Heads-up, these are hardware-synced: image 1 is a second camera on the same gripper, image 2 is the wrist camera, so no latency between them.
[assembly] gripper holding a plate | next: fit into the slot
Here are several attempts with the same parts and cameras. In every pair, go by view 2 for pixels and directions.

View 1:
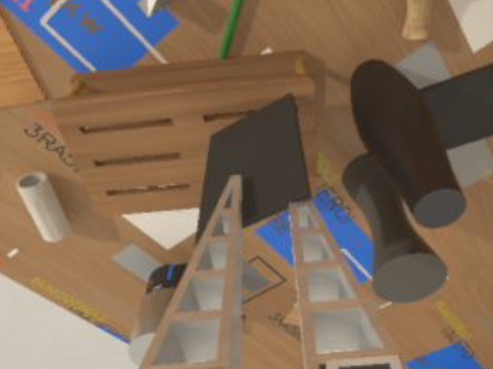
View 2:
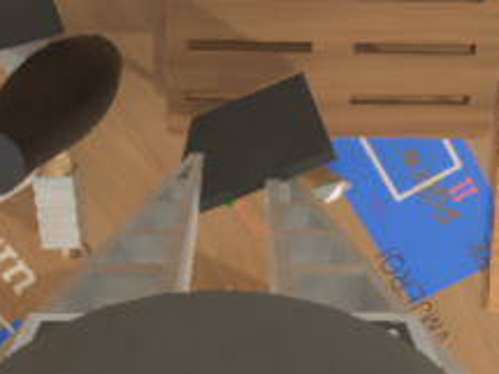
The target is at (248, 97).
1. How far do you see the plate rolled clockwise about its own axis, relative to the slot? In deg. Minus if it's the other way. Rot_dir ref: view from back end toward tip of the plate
-24

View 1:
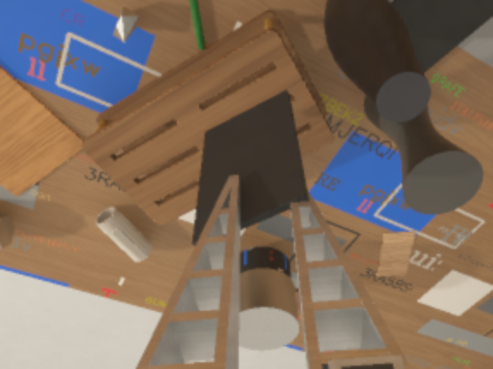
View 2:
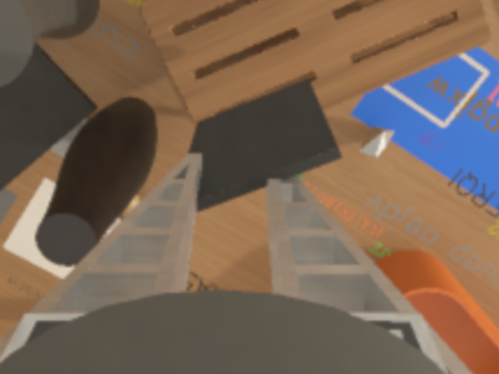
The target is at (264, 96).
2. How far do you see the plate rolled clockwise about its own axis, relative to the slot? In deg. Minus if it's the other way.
1

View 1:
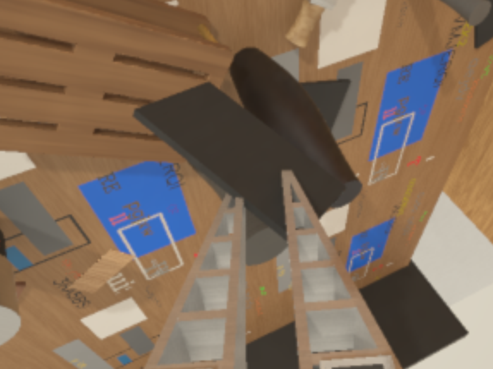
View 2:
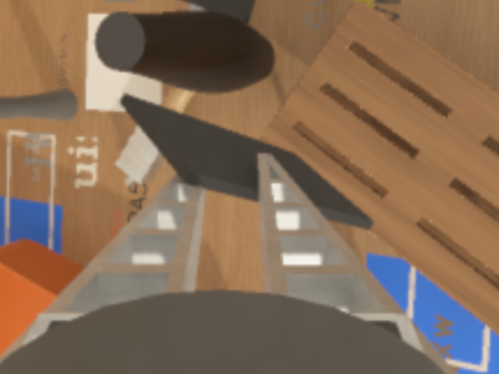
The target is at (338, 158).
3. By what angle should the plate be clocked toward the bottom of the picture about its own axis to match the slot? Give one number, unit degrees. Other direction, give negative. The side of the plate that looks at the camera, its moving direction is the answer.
6

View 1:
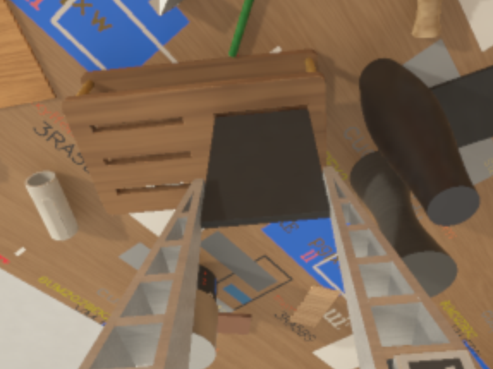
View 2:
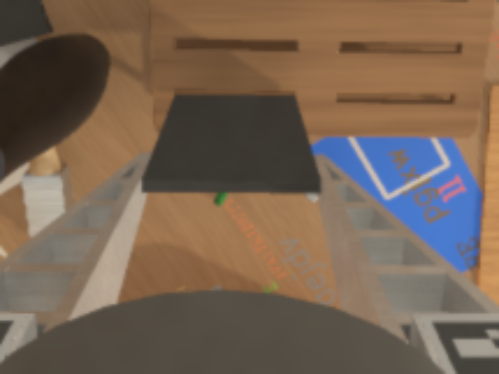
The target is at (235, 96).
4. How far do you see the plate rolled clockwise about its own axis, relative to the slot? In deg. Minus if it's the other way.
0

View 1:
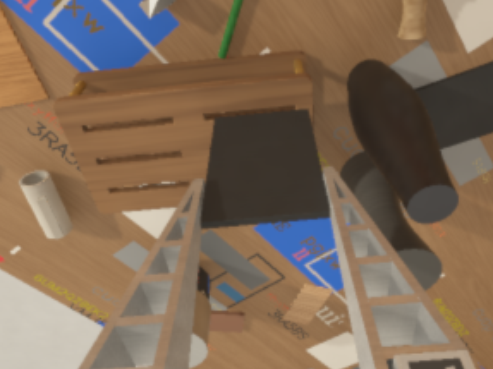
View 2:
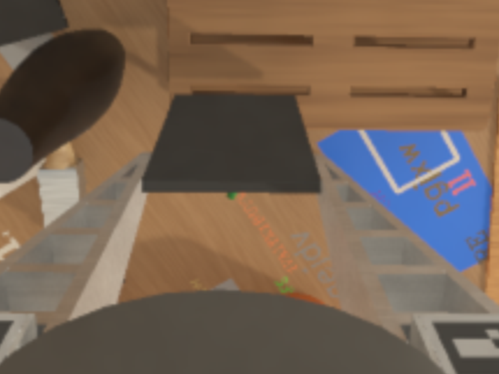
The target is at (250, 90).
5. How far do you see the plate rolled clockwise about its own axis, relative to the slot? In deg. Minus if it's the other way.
0
